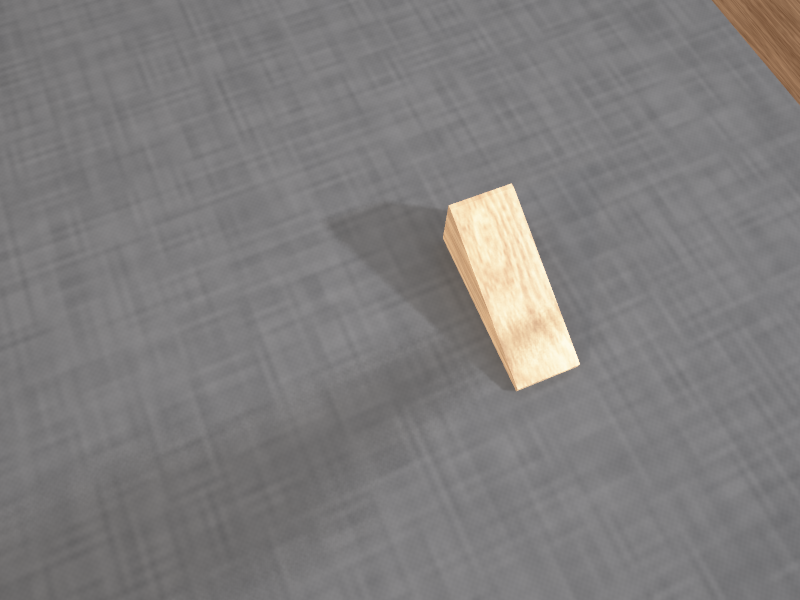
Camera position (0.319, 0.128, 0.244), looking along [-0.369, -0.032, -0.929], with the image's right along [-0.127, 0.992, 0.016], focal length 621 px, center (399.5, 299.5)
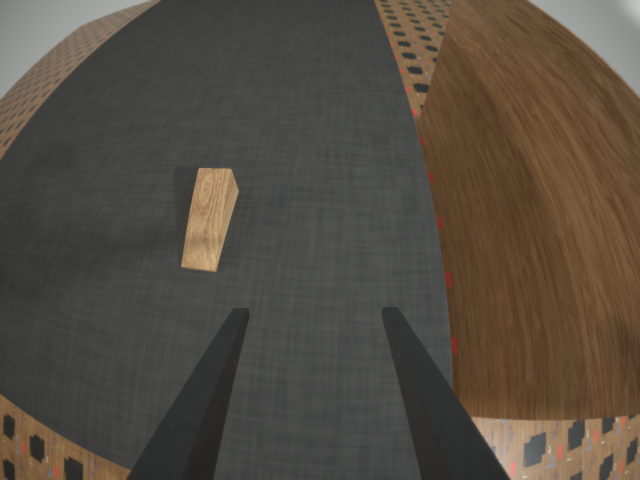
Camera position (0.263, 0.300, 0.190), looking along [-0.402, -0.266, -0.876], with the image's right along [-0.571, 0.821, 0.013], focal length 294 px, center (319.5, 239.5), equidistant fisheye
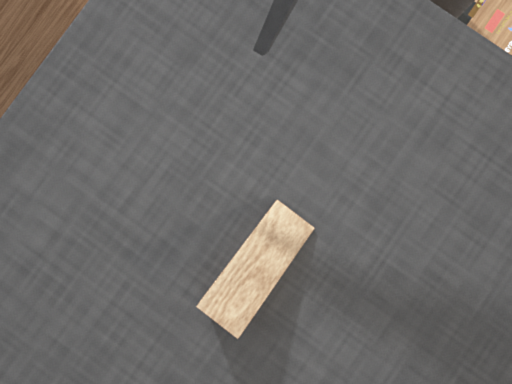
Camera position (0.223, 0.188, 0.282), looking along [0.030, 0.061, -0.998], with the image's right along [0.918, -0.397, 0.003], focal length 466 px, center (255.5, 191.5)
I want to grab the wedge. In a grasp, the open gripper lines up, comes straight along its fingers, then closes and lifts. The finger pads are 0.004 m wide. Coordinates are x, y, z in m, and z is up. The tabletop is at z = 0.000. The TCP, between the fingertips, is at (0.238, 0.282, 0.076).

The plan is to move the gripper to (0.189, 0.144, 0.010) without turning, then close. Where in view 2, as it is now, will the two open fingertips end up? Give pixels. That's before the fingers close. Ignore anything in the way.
(184, 187) and (244, 184)

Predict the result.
It's held firmly, and lifts cleanly.
